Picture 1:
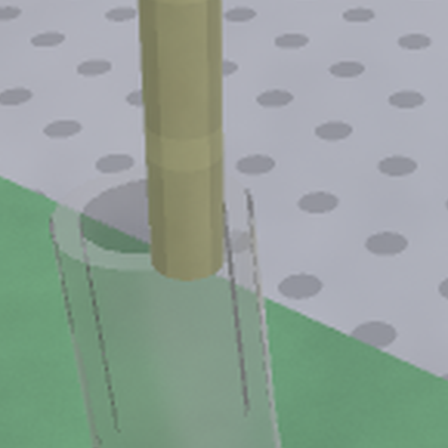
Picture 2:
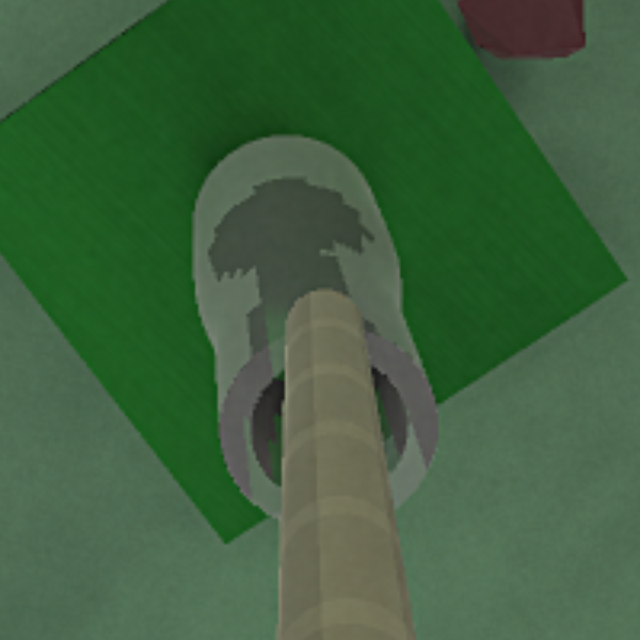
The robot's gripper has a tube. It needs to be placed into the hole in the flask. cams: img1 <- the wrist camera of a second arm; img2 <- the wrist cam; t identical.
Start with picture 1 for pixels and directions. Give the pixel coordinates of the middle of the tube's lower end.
(187, 258)
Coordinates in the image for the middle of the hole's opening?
(152, 214)
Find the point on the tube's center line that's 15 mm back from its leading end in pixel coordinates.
(184, 146)
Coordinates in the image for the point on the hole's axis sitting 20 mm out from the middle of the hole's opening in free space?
(129, 60)
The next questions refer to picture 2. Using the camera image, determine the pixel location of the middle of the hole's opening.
(329, 429)
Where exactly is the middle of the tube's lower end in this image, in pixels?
(324, 327)
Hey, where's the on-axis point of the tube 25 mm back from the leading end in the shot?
(328, 383)
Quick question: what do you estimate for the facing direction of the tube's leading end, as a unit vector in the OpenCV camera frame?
[0.06, -0.18, 0.98]
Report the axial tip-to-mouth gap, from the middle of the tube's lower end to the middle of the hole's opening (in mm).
0.6
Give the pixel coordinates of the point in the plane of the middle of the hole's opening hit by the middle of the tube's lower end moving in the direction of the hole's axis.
(324, 325)
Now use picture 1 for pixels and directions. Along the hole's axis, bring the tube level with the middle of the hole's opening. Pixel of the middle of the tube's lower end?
(188, 262)
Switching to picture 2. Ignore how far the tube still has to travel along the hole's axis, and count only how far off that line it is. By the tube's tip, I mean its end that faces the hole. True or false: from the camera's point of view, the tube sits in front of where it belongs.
True
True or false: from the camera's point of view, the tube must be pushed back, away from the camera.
True
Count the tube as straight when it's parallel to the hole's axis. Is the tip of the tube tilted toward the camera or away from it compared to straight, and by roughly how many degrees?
Away from the camera, 6°
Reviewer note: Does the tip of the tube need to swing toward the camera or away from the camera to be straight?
The tip needs to swing 6° toward the camera.
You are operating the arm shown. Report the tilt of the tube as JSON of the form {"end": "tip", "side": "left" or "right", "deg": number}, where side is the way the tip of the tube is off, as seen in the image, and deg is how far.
{"end": "tip", "side": "right", "deg": 2}
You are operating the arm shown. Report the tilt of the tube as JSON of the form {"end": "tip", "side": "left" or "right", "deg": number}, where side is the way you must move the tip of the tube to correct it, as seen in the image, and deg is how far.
{"end": "tip", "side": "left", "deg": 2}
